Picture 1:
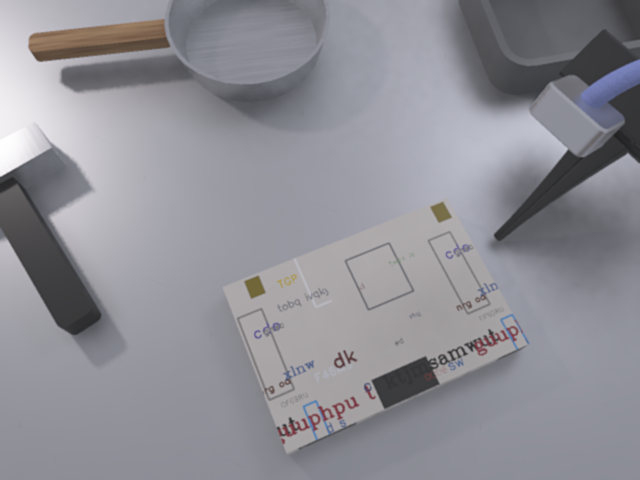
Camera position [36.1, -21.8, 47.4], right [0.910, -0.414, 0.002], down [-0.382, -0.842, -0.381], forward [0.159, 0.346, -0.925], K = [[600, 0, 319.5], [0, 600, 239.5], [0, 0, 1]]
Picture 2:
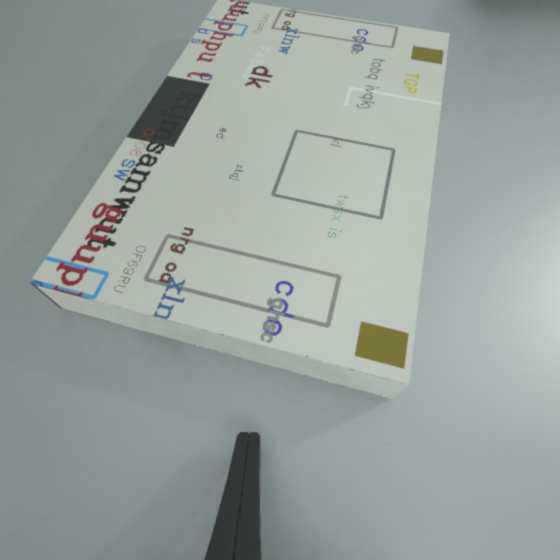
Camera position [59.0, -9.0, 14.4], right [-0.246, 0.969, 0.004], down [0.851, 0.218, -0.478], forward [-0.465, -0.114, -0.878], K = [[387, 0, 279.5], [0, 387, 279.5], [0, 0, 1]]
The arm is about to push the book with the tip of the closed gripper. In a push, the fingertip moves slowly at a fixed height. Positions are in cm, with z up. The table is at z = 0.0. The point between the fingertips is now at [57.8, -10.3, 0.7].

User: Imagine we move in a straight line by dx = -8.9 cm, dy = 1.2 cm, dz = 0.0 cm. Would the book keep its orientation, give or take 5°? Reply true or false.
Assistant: false

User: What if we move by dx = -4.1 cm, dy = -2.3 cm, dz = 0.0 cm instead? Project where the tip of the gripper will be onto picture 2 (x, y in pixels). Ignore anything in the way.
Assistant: [220, 311]

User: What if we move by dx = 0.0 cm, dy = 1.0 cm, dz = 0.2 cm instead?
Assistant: [279, 444]
